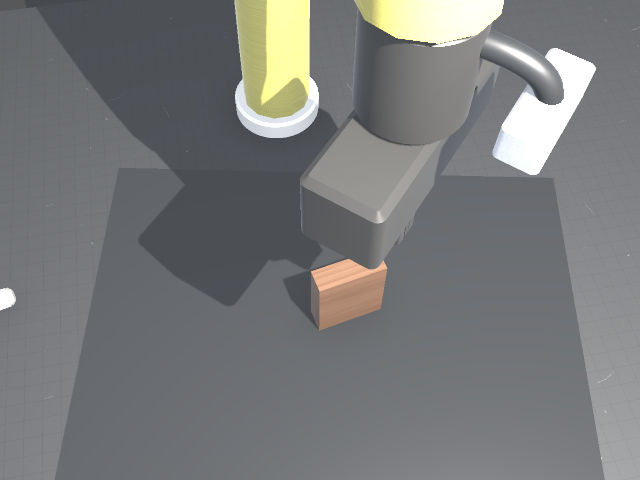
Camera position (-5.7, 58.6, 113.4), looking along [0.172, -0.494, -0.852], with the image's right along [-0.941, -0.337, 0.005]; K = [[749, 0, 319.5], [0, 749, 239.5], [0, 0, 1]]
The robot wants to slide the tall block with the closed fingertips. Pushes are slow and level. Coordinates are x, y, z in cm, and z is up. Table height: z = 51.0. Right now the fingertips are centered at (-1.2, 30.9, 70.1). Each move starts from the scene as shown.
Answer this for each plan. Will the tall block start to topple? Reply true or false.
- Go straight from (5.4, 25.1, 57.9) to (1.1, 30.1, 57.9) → true
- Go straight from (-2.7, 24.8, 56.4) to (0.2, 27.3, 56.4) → false
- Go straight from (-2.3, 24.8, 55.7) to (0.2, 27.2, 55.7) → false
